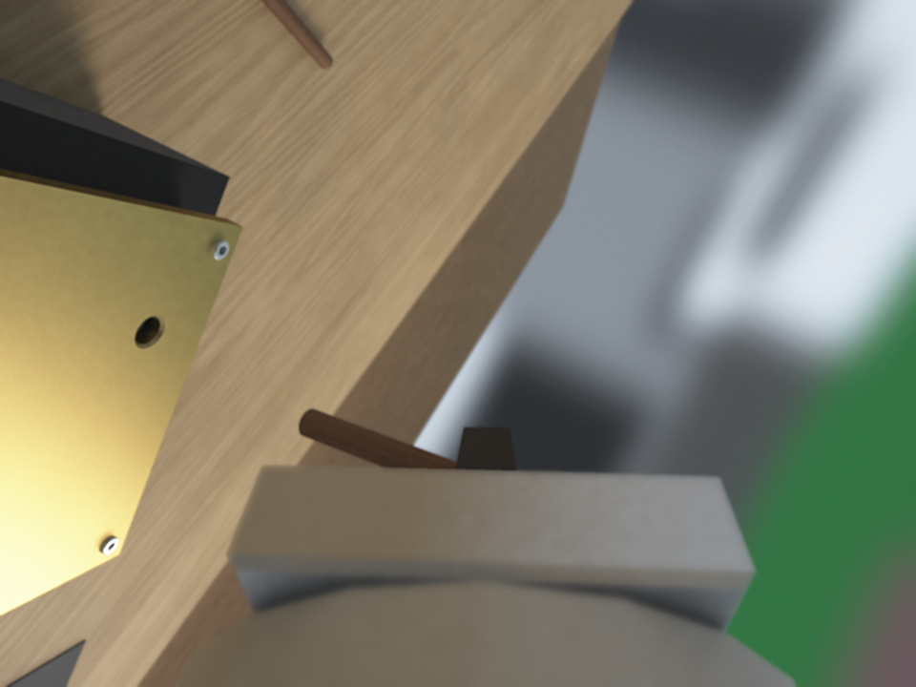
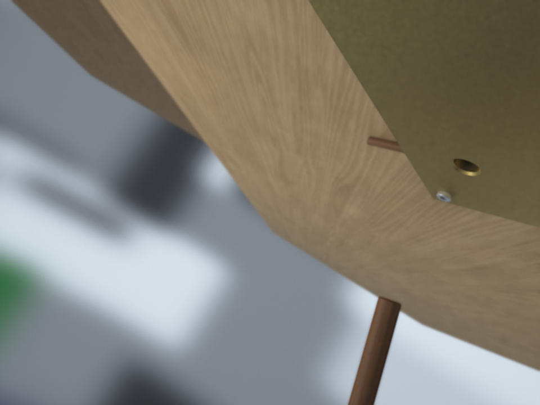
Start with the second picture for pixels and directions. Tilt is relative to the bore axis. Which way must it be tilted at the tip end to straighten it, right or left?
right
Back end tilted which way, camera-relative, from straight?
Away from the camera.
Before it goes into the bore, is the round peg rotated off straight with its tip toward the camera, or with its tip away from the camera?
It's rotated with its tip toward the camera.
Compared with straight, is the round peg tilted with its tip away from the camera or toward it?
It's tilted with its tip toward the camera.
